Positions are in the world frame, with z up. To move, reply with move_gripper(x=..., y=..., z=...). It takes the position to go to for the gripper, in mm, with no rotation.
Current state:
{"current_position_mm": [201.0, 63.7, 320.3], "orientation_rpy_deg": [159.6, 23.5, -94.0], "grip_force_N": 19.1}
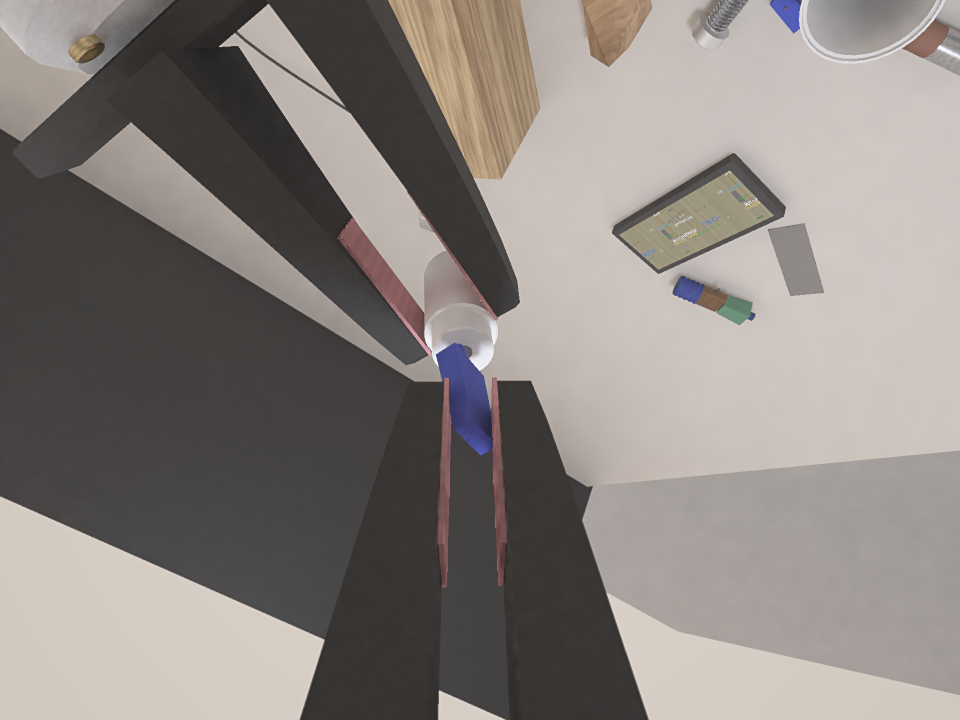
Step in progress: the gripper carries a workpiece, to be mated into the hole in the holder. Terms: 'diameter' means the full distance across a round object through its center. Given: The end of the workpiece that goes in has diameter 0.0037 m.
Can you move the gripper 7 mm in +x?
move_gripper(x=208.0, y=63.7, z=320.3)
